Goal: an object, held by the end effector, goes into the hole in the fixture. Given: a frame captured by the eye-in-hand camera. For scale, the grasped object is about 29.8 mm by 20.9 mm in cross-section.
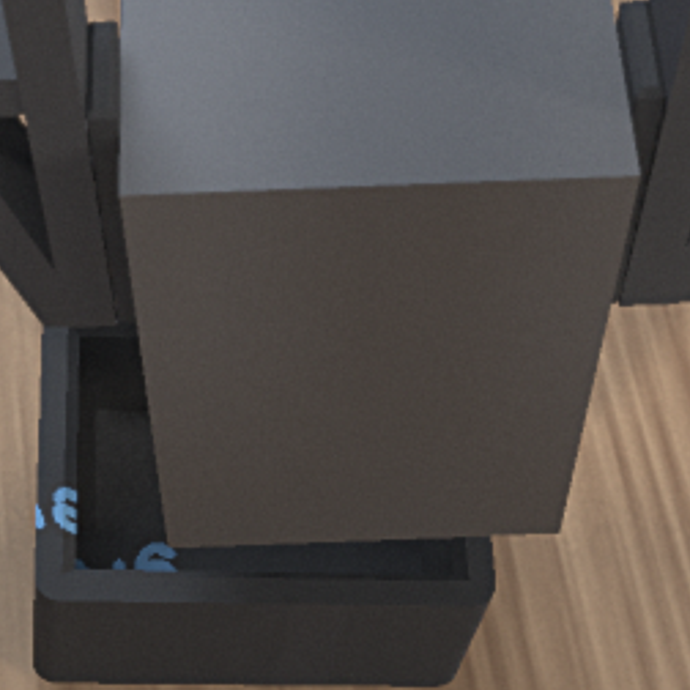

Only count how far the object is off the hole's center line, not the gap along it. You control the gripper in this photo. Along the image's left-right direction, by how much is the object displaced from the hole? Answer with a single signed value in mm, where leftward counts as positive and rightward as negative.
-7 mm

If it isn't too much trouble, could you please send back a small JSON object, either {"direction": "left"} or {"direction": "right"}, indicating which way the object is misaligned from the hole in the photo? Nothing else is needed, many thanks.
{"direction": "right"}

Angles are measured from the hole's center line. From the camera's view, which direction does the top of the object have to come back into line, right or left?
Right

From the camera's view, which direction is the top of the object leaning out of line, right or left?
Left

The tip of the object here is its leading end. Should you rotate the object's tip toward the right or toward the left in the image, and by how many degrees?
Toward the left, 7°
